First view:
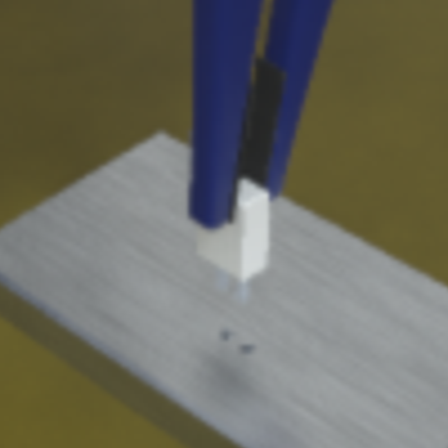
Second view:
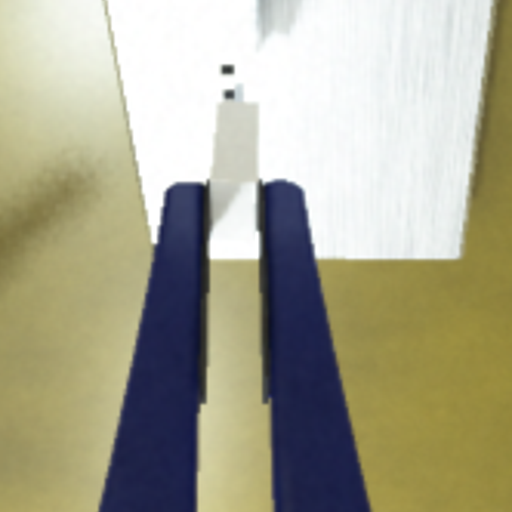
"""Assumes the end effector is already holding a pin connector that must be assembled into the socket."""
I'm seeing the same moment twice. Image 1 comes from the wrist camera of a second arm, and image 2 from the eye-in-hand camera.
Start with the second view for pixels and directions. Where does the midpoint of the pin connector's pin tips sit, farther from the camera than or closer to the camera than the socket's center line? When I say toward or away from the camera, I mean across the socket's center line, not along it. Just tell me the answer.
Closer
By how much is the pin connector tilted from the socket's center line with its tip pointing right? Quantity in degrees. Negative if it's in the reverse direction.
-1.0
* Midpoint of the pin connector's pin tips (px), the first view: (232, 293)
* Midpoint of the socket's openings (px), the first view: (236, 341)
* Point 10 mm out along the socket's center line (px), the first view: (237, 300)
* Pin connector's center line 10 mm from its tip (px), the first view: (232, 248)
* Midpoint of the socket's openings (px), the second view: (228, 82)
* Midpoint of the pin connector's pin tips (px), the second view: (240, 99)
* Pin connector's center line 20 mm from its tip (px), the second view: (234, 195)
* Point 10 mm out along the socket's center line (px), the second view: (223, 126)
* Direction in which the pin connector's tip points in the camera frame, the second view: [0.04, -0.60, 0.80]
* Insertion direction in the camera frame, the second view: [0.06, -0.64, 0.77]
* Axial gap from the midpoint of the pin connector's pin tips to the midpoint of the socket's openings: 7.8 mm
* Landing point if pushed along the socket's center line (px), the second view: (243, 65)
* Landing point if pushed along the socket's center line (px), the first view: (231, 325)
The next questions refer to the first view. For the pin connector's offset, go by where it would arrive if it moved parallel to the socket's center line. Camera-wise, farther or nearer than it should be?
Farther
